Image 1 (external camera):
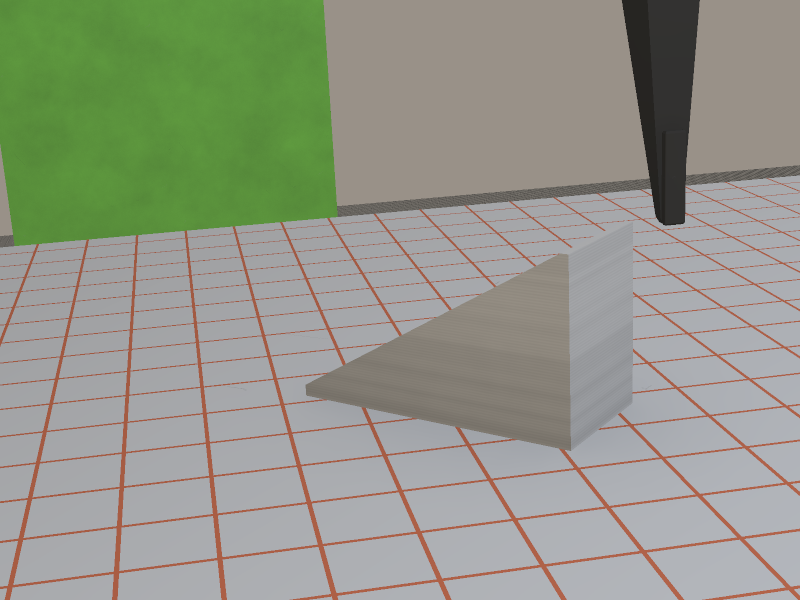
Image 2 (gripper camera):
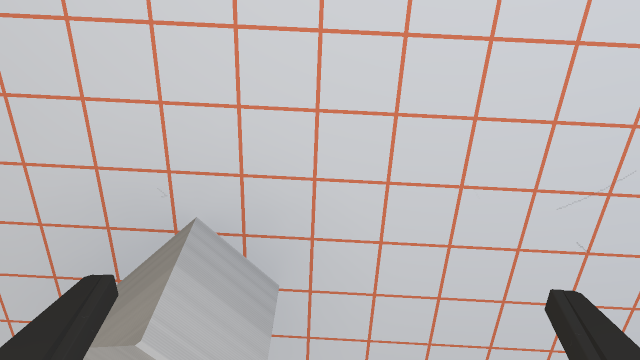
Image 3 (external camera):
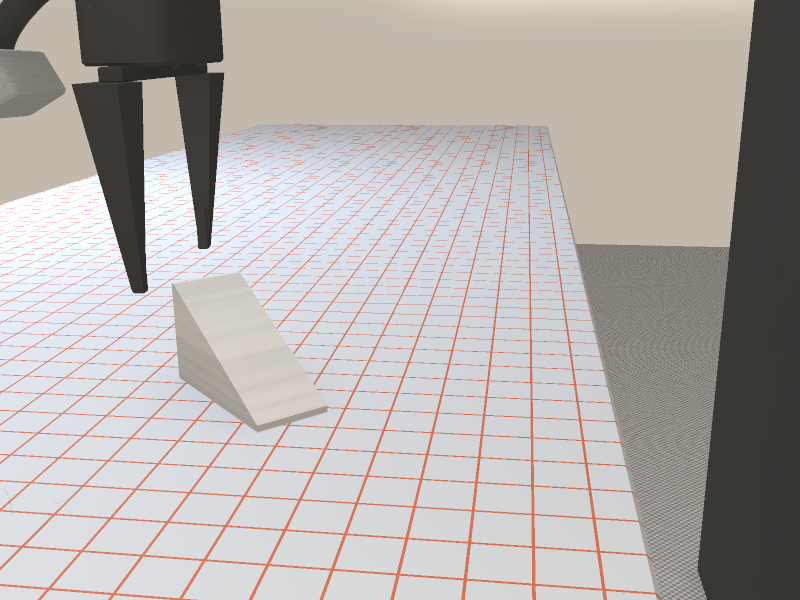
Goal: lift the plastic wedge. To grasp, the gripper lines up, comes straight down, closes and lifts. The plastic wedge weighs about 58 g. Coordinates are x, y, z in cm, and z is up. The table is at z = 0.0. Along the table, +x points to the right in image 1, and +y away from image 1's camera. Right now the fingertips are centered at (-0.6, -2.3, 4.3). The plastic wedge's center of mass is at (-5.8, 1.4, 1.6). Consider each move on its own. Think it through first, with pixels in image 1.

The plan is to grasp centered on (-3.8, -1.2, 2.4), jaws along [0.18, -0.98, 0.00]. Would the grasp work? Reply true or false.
Open fingertips: (546, 293) and (672, 410)
Their height above the table: 2.4 cm
Way in: clear.
The fingers overlap it by 2.2 cm from their tips.
They meet a corner or a slope.
That's too steep for friction to hold.
Answer: false

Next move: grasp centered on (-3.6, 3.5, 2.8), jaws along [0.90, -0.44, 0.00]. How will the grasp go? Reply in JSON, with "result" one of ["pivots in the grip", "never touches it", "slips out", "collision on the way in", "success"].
Open fingertips: (432, 258) and (746, 282)
Their height above the table: 2.8 cm
Way in: clear.
Between the pads: nothing. They close 1.0 cm to the side of it.
Answer: {"result": "never touches it"}
